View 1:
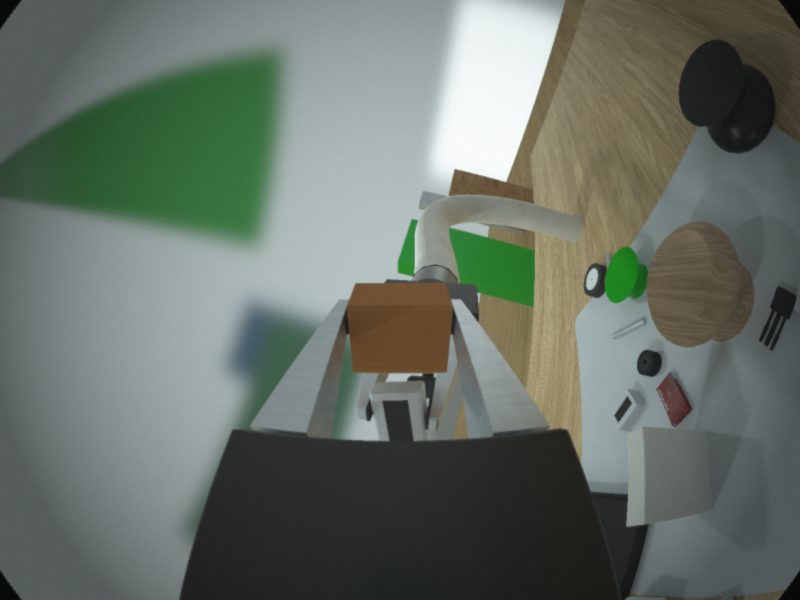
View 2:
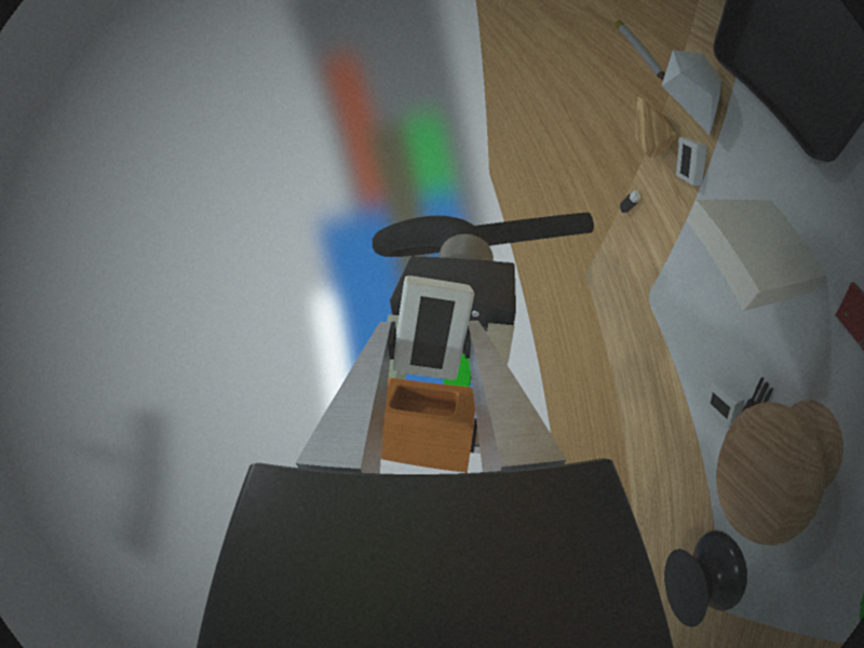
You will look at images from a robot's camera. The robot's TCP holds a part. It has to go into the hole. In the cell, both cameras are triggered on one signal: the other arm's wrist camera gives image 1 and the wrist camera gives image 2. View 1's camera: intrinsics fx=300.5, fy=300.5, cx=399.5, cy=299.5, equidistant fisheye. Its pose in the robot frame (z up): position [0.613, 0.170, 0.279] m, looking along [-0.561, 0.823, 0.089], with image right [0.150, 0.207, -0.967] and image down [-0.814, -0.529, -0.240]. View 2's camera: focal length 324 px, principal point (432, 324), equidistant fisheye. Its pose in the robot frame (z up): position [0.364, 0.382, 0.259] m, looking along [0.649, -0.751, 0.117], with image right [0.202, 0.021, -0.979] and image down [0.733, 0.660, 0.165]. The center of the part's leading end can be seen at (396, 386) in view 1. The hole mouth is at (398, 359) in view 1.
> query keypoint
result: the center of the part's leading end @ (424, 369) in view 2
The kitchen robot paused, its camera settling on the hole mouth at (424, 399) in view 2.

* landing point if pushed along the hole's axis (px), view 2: (425, 391)
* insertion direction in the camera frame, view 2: [0.02, 0.84, 0.54]
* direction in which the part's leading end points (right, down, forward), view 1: [-0.13, -0.98, -0.14]
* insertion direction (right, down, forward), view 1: [0.00, -0.91, -0.41]
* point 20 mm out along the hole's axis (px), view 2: (422, 369)
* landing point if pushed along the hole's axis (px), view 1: (396, 365)
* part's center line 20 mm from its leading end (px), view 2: (431, 330)

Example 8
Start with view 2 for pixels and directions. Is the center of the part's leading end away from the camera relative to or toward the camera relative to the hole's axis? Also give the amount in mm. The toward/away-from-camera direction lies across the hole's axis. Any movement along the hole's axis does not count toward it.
away, 5.9 mm

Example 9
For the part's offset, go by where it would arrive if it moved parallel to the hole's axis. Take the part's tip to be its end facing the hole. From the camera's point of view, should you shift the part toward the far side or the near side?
The near side

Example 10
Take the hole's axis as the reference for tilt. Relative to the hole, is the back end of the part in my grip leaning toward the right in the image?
Yes
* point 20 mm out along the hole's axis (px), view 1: (398, 386)

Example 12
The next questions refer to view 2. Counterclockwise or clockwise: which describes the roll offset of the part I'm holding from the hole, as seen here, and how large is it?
Counterclockwise, 11.4°.

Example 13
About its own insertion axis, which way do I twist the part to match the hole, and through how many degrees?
Clockwise, through 11.4 degrees.
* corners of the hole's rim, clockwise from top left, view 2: (398, 384), (458, 391), (453, 416), (388, 407)
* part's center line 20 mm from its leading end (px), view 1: (401, 416)

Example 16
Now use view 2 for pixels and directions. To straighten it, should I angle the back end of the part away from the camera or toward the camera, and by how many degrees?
Toward the camera, 13.6 degrees

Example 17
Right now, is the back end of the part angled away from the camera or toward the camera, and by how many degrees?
Away from the camera, 13.6 degrees

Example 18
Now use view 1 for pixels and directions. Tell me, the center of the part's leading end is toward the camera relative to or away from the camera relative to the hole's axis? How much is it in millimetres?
toward, 5.9 mm

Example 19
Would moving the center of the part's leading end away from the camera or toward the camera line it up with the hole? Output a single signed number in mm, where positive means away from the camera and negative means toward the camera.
5.9
